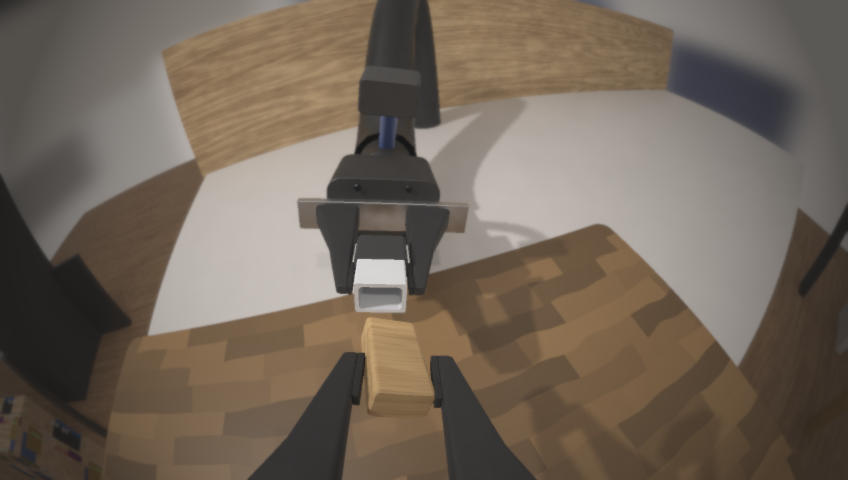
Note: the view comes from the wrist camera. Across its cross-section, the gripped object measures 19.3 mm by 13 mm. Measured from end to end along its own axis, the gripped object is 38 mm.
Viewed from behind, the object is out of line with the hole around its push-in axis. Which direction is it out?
Clockwise

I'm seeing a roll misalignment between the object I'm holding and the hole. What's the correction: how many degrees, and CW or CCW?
14.2° CCW

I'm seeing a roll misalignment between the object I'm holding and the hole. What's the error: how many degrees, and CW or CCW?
14.2° CW

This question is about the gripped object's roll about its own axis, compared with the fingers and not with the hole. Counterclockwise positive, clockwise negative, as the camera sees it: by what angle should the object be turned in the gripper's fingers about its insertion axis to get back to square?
13.8°

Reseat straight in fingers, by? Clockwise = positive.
-13.8°

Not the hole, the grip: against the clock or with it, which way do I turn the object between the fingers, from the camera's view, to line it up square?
against

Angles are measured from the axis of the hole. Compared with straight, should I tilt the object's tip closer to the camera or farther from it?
Closer to the camera.

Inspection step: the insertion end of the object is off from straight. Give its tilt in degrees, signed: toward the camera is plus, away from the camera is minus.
-9.3°

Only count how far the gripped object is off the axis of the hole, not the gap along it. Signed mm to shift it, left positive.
2.9 mm

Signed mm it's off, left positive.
-2.9 mm

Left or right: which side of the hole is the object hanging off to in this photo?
right

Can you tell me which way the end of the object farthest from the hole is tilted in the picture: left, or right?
Right

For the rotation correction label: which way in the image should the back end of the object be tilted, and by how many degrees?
Left, 5.4°

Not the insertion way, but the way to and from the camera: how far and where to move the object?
1.7 mm farther from the camera
